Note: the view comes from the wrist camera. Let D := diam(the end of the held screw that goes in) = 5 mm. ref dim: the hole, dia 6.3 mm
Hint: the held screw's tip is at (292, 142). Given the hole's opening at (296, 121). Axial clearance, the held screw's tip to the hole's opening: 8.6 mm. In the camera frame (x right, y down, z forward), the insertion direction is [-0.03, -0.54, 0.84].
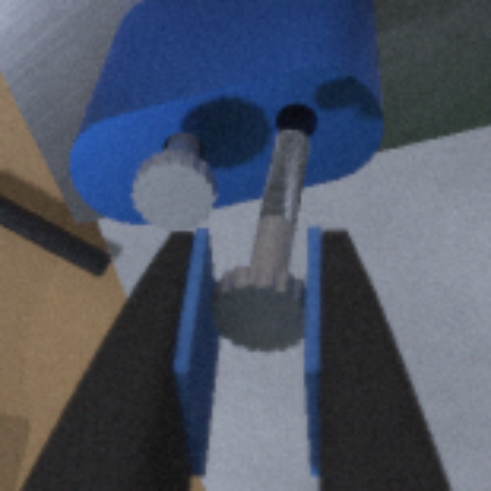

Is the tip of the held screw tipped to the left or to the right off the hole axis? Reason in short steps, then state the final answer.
Tip at (292, 142)
30 mm back along its center line: (263, 298)
If it were straight, that would be at (284, 279)
The difference has a component of 20.6 px to the left
At about 8.47 px/mm, that's 20.6 / 8.47 = 2.4 mm
Its rear end leans asin(2.4 / 30) = 5° that way, so its tip points to the right
Final answer: Right
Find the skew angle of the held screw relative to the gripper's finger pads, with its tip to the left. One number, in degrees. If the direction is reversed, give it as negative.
-5
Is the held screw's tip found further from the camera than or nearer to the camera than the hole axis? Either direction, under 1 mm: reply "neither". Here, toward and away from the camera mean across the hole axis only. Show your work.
Tip at (292, 142), hole at (296, 121)
Gap along the axis ≈ 8.6 mm
Pushed straight in, it lands at (294, 110)
Its miss has a component of 11.0 px nearer to the camera
Scale that way ≈ 5.83 px/mm
Offset = 11.0 / 5.83 = 1.9 mm
Final answer: Nearer
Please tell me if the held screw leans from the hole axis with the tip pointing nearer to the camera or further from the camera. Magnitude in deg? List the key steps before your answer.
Tip at (292, 142)
30 mm back along its center line: (263, 298)
If it were straight, that would be at (284, 279)
The difference has a component of 21.9 px further from the camera
At about 6.45 px/mm, that's 21.9 / 6.45 = 3.4 mm
Its rear end leans asin(3.4 / 30) = 7° that way, so its tip points nearer to the camera
Final answer: Nearer, 7°
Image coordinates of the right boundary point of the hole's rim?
(318, 123)
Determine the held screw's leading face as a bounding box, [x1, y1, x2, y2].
[275, 128, 309, 155]
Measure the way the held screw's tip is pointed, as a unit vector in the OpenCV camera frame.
[0.06, -0.63, 0.78]
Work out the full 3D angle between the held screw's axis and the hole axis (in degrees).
8°
